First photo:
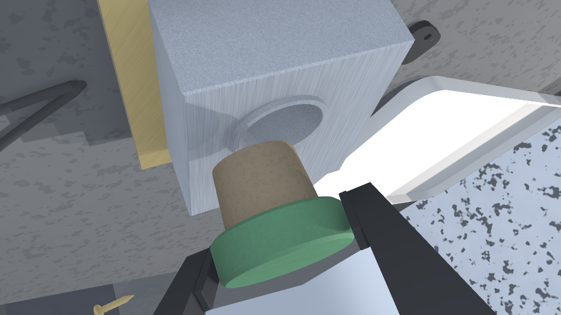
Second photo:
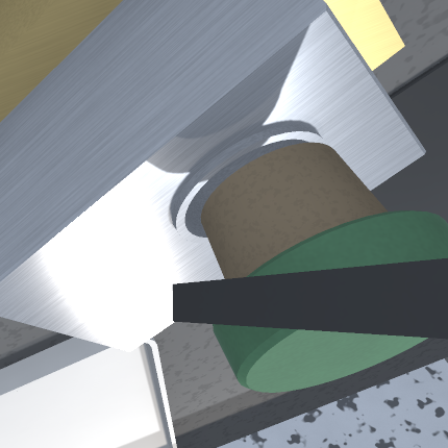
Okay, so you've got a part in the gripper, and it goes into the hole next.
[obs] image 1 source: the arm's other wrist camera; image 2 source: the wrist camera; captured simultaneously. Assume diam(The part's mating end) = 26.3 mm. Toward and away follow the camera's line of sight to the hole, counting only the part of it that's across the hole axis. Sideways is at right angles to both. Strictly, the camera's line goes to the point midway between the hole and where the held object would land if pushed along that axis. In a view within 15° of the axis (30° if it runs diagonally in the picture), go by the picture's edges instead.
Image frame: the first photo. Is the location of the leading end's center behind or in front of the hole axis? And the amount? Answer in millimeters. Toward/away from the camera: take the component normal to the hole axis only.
in front, 7.9 mm

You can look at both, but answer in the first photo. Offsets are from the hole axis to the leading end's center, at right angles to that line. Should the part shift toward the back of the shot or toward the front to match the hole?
Toward the back

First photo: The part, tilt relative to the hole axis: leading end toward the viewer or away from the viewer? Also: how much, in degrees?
toward, 3°

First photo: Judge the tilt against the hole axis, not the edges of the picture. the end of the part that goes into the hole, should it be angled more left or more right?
left

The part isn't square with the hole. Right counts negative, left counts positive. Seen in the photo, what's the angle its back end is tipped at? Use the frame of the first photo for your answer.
2°
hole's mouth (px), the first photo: [281, 131]
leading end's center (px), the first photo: [253, 161]
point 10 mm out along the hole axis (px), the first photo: [294, 159]
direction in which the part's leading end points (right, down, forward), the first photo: [-0.34, -0.88, 0.34]
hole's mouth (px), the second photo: [250, 192]
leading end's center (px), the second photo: [267, 192]
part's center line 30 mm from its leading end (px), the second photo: [358, 340]
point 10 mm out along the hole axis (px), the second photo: [277, 230]
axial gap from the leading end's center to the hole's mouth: 9.1 mm
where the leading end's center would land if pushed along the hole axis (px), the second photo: [241, 156]
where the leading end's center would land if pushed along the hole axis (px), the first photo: [242, 135]

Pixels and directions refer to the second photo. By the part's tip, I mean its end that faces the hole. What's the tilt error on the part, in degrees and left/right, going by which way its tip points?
4° right
